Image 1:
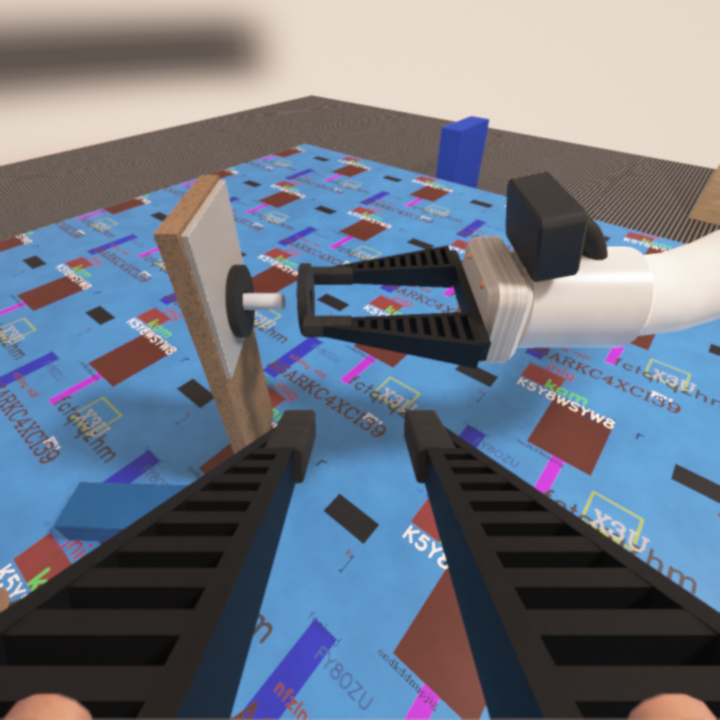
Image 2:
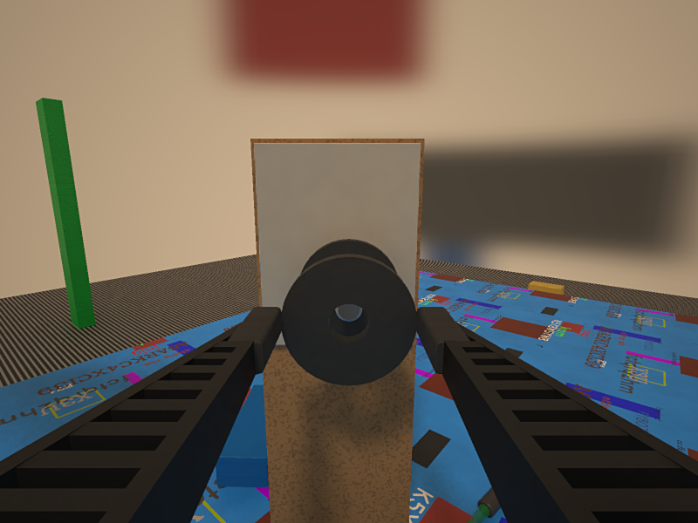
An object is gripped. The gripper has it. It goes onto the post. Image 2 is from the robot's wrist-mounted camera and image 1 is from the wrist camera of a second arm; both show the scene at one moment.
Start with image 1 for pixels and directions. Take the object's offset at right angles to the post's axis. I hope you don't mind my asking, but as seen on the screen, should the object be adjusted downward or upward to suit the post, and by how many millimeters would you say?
Downward, 1 mm
